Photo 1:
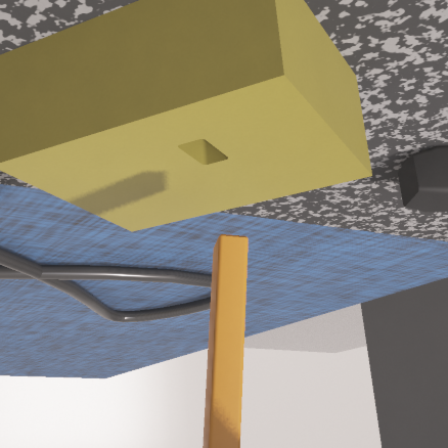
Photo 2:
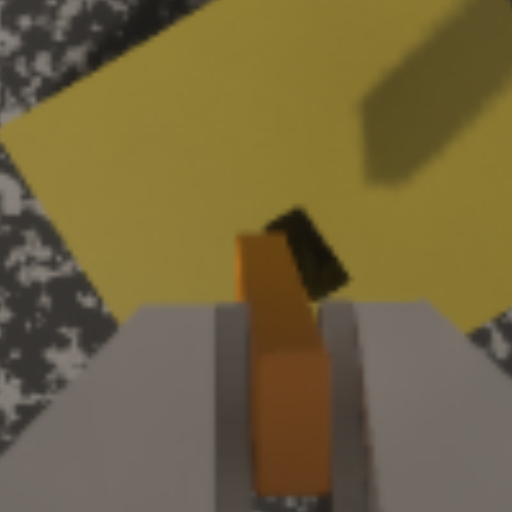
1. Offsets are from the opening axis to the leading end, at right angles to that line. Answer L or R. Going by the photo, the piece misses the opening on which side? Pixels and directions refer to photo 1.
R
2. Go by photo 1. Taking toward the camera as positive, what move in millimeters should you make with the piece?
1.3 mm
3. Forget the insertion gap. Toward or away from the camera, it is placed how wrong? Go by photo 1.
Too far away from the camera
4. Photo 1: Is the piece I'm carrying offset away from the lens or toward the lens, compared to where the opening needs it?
It's offset away from the lens.
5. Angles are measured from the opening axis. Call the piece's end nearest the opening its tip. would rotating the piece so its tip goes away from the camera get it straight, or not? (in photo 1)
yes
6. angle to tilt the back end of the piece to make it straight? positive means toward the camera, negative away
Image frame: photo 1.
+3.2°
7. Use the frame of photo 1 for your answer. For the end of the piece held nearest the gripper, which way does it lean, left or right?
left
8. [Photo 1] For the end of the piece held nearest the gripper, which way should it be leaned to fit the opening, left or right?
right
